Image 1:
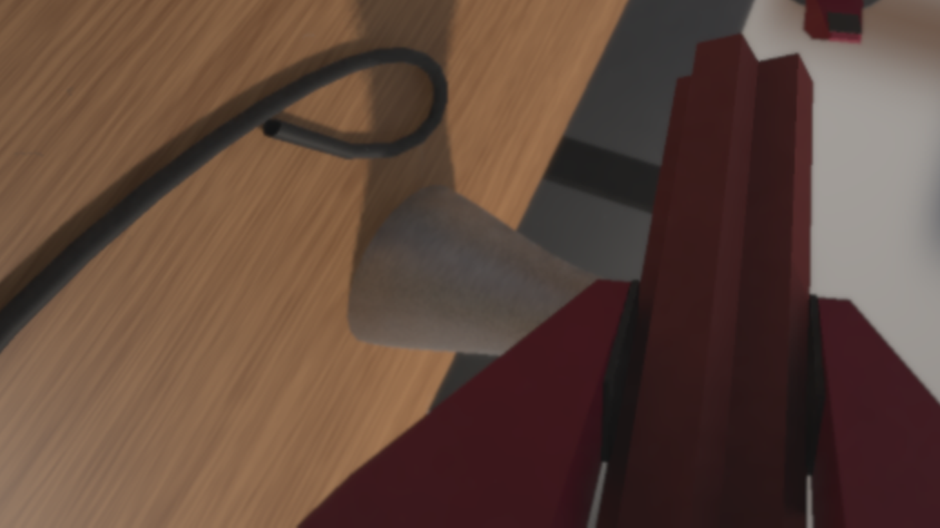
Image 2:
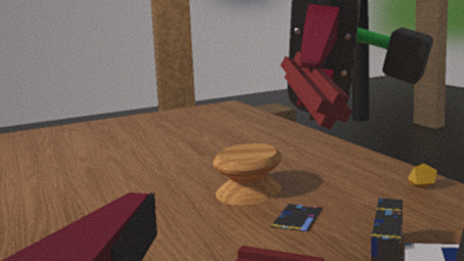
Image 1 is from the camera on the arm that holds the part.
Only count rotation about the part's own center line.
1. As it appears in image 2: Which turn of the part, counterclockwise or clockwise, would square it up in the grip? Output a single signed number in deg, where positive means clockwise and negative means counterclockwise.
-26
